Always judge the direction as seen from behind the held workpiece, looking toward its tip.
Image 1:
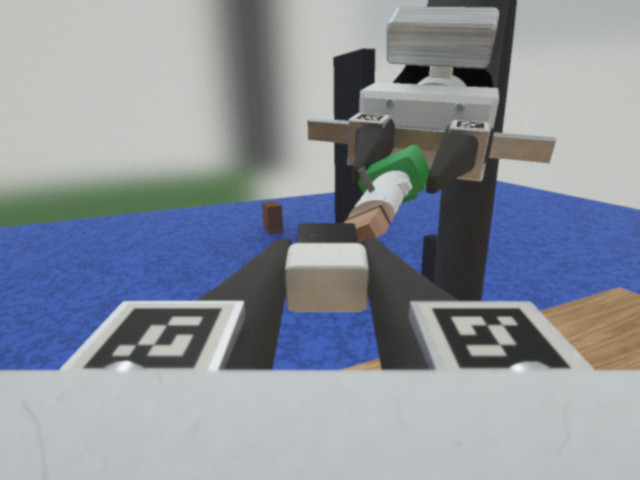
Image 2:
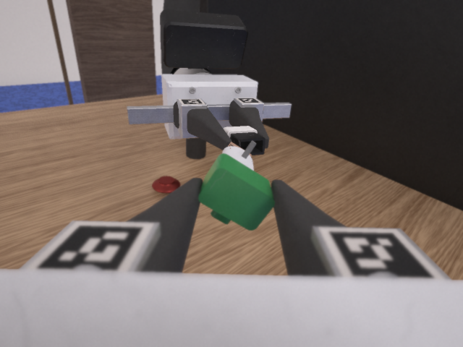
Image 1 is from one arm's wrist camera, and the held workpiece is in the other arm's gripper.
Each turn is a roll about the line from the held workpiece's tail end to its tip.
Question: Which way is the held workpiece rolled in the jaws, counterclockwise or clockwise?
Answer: clockwise
